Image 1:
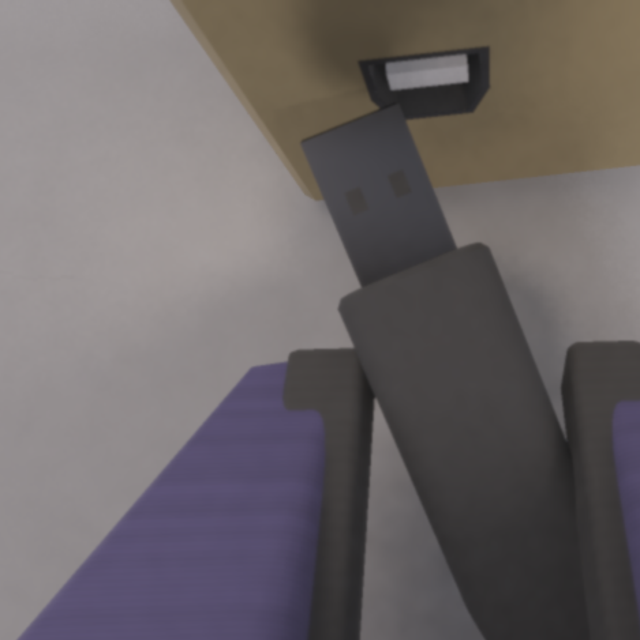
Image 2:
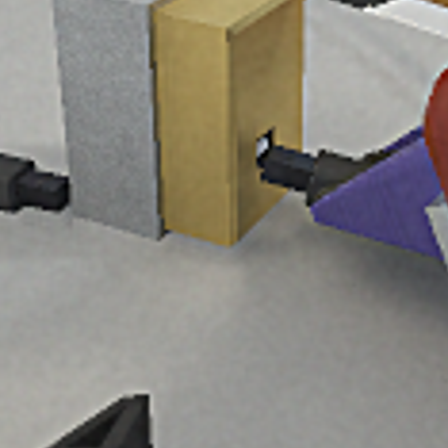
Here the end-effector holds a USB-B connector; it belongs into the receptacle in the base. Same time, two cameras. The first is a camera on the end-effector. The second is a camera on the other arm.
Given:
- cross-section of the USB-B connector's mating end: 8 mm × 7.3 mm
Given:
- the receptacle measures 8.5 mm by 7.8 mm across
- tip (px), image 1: (354, 134)
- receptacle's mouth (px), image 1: (429, 87)
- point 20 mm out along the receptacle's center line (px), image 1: (454, 329)
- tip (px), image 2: (264, 162)
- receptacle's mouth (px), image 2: (265, 149)
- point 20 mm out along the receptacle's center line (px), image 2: (336, 168)
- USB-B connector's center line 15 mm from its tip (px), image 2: (323, 179)
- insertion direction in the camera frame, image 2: [-0.92, -0.25, 0.31]
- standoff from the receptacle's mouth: 3.3 mm
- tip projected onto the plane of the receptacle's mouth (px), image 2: (253, 159)
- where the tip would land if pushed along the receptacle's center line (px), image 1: (350, 95)

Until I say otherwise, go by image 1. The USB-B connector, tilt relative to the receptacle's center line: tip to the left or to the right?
left

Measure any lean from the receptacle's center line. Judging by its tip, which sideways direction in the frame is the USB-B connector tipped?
Left

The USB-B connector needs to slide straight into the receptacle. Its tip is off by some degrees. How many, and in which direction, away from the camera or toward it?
10 degrees, toward the camera.

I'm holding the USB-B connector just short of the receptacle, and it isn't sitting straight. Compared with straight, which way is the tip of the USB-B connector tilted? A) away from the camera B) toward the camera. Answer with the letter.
B

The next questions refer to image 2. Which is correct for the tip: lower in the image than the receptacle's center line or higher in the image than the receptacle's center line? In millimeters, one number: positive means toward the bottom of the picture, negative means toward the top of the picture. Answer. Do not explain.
+3.3

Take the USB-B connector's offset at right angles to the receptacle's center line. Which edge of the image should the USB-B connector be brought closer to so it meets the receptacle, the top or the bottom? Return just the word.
top
